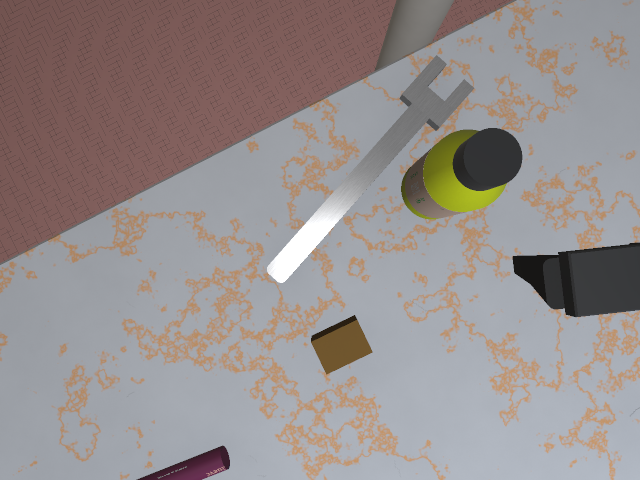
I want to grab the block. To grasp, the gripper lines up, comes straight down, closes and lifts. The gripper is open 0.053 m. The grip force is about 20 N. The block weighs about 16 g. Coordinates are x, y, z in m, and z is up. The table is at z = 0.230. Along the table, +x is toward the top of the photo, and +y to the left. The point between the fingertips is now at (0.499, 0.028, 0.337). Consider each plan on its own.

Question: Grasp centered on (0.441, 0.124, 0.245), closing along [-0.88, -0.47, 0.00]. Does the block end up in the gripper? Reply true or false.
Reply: true

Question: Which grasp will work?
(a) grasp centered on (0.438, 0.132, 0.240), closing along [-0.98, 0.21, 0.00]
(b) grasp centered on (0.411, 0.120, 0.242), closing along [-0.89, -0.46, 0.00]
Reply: (a)

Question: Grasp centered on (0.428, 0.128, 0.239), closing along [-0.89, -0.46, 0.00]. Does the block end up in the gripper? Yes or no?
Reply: Yes

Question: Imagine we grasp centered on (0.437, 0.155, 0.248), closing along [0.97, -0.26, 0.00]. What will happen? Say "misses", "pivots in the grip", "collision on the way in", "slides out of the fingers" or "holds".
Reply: slides out of the fingers

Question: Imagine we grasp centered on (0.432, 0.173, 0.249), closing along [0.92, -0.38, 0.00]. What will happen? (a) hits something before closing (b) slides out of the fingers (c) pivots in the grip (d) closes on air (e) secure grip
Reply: d

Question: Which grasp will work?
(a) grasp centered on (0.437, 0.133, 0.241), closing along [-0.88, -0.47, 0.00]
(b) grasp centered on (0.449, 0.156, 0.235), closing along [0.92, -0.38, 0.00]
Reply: (a)

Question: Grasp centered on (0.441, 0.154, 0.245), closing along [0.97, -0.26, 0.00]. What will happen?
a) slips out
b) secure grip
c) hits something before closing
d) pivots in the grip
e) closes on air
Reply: a

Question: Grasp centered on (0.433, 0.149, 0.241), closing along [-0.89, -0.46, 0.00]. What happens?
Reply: It's held firmly, and lifts cleanly.

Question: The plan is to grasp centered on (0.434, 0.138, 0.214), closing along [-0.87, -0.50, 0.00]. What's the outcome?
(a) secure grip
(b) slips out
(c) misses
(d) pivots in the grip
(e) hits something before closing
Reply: e

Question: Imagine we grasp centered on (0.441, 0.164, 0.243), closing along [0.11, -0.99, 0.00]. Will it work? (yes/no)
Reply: no
